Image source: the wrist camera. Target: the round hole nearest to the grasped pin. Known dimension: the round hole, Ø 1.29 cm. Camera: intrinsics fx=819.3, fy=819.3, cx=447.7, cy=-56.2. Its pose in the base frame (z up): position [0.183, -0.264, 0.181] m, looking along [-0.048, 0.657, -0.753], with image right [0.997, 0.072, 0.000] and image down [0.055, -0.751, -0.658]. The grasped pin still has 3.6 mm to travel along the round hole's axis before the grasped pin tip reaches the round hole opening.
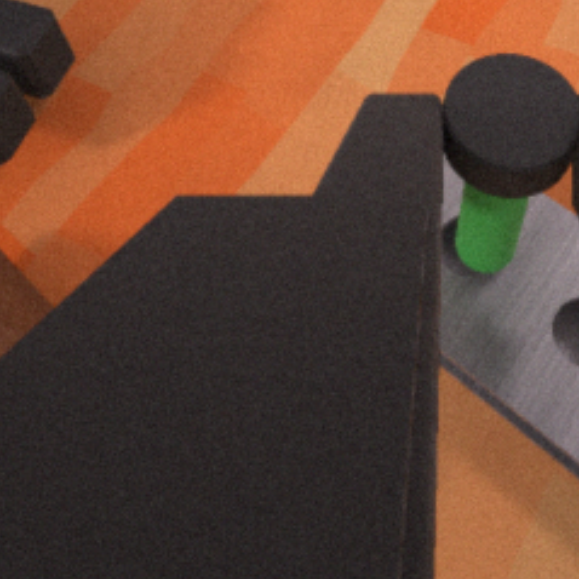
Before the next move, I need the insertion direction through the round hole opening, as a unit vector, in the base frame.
[0.00, 0.00, -1.00]
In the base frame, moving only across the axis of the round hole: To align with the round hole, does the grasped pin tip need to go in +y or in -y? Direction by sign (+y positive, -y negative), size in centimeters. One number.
0.07
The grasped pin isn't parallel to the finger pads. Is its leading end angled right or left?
Left
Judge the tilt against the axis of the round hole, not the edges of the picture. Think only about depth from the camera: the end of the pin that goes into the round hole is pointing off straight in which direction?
Toward the camera
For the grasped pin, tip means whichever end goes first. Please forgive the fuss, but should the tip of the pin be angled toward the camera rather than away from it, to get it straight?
No
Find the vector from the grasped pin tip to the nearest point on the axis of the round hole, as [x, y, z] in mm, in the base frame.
[-3.8, 0.7, 0.0]
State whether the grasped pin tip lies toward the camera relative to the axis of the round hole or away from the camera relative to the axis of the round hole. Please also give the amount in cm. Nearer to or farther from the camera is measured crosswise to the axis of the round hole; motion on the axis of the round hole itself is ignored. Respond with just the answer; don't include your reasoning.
Toward, 0.07 cm
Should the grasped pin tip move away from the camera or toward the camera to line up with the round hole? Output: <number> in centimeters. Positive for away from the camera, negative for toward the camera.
0.07
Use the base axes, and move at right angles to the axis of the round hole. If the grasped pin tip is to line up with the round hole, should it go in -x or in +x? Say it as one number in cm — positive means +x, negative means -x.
-0.38
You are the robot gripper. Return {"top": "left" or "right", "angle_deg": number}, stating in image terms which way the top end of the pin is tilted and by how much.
{"top": "right", "angle_deg": 3}
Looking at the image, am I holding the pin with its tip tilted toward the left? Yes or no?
Yes
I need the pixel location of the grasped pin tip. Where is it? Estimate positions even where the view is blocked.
(485, 242)
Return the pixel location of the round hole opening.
(467, 244)
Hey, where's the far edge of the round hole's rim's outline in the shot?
(469, 214)
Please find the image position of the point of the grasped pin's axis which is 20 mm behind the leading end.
(495, 194)
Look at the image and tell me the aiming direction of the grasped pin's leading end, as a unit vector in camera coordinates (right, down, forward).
[-0.06, 0.71, 0.70]
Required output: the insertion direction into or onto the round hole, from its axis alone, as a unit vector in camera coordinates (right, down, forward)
[0.00, 0.66, 0.75]
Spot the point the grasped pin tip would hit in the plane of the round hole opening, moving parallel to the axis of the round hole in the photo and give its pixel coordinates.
(485, 249)
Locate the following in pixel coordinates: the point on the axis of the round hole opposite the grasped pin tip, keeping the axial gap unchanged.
(467, 237)
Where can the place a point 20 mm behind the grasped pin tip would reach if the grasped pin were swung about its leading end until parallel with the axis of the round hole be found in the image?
(489, 201)
